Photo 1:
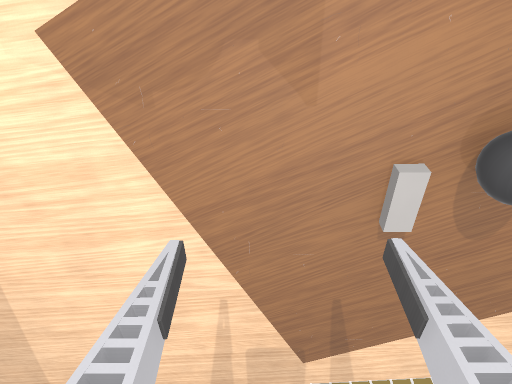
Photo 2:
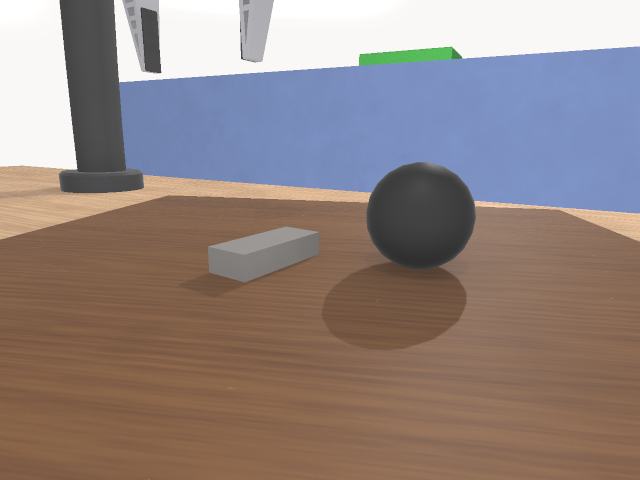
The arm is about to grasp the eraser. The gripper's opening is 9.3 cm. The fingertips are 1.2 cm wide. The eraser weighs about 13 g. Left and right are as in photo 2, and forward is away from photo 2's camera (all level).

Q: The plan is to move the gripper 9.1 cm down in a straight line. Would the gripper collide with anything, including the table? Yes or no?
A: No
